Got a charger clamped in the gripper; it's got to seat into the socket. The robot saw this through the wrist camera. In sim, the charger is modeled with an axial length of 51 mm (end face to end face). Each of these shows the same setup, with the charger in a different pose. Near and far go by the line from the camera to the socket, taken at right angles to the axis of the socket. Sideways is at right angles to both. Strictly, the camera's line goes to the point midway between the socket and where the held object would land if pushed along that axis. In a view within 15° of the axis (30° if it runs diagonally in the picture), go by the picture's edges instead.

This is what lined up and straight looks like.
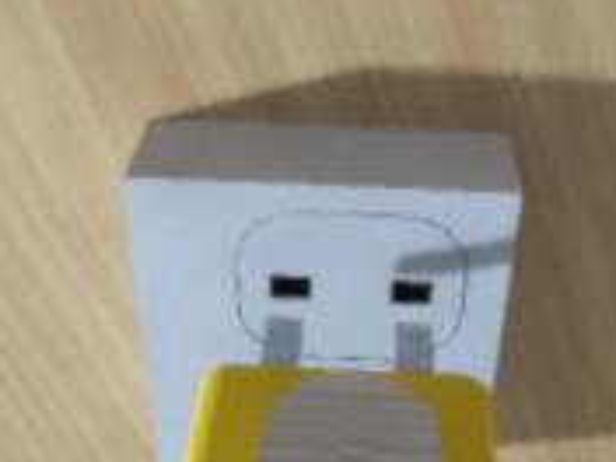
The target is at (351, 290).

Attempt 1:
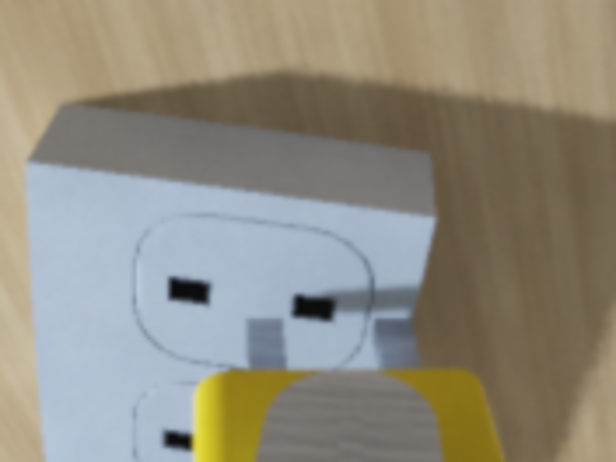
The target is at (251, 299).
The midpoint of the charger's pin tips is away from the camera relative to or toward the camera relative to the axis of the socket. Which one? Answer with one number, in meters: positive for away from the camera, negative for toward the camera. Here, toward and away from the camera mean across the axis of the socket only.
0.0006

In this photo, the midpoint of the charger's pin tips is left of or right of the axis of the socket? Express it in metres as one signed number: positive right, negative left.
0.0137
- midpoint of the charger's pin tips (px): (327, 326)
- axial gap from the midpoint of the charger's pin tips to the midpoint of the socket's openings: 0.0038 m

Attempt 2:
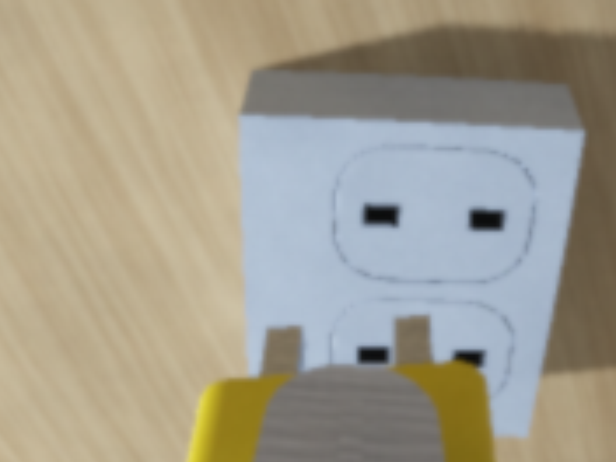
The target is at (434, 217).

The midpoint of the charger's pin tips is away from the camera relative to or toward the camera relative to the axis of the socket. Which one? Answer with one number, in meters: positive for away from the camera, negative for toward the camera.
-0.0033

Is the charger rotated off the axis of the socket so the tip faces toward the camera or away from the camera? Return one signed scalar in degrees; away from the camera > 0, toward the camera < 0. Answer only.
0.0

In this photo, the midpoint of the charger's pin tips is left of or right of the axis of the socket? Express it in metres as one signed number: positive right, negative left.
-0.0162
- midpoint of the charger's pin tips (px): (349, 328)
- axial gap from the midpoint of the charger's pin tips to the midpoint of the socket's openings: 0.0399 m

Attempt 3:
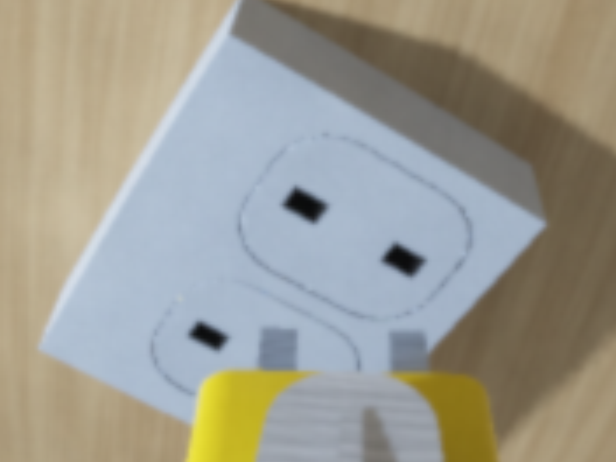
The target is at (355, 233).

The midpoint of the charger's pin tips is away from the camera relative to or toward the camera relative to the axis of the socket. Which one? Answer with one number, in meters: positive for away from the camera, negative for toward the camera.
0.0071

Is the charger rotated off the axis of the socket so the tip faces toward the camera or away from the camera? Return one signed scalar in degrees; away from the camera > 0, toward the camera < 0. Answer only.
3.3

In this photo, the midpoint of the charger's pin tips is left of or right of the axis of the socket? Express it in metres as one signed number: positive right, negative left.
-0.0012
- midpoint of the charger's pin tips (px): (343, 337)
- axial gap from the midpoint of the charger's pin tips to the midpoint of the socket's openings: 0.0218 m

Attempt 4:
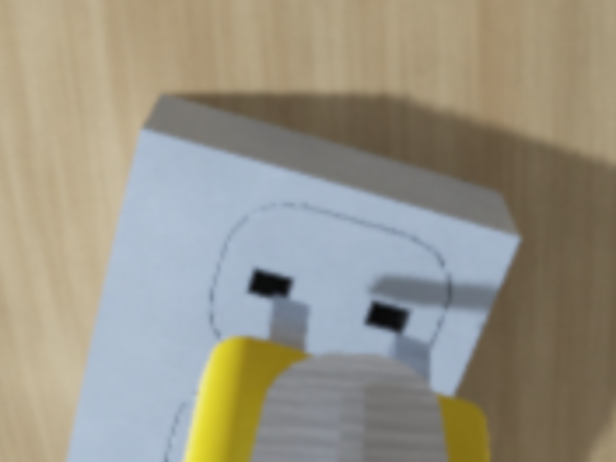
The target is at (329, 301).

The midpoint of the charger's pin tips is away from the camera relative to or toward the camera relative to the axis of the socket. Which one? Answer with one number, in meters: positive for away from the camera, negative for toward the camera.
0.0005

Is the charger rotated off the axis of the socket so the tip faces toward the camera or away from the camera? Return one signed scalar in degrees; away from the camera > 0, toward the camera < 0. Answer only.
-9.9

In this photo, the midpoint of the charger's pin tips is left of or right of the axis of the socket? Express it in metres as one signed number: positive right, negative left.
0.0033
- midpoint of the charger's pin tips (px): (349, 325)
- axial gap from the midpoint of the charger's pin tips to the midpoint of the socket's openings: 0.0081 m

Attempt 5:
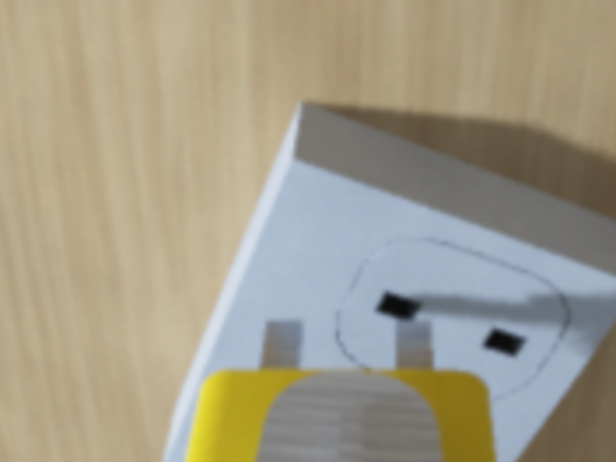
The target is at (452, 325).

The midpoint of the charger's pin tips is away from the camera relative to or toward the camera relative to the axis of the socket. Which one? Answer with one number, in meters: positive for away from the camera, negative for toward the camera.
-0.0094

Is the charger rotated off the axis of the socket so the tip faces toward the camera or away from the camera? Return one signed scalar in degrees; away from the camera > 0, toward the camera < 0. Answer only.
0.0

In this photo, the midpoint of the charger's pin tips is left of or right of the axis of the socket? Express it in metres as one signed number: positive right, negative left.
-0.0186
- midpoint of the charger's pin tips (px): (349, 327)
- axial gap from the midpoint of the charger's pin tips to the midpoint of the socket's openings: 0.0116 m

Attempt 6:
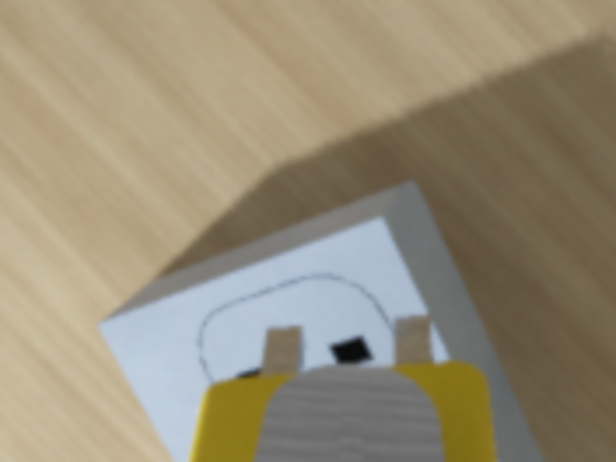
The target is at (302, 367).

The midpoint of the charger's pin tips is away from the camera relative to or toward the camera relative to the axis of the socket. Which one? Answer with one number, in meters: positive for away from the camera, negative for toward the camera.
-0.0189

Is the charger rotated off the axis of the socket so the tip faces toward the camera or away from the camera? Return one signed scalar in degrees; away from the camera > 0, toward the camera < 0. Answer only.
-1.4

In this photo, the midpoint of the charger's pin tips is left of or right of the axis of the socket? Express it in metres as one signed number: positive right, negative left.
0.0025
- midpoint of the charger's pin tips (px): (349, 328)
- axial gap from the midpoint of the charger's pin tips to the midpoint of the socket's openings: 0.0084 m

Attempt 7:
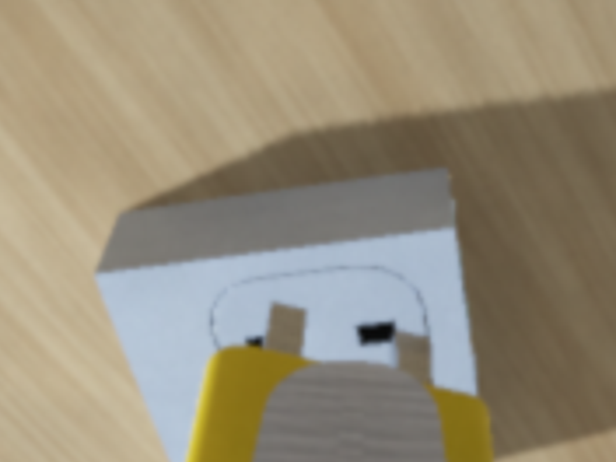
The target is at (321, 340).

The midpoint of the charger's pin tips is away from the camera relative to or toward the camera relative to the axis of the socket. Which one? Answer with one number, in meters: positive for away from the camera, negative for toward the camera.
-0.0160

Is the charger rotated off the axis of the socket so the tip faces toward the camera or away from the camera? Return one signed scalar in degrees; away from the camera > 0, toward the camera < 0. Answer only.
0.0

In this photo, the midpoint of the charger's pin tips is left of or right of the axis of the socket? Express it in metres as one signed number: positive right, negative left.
0.0049
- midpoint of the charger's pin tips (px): (349, 326)
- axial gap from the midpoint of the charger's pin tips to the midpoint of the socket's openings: 0.0148 m
